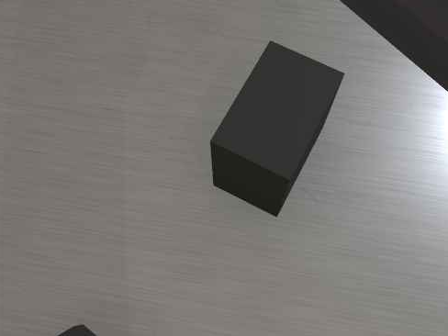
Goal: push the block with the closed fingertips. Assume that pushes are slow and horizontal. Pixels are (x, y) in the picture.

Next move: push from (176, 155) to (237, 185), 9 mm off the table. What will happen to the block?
It slides, and turns counterclockwise by about 35° (seen from above).
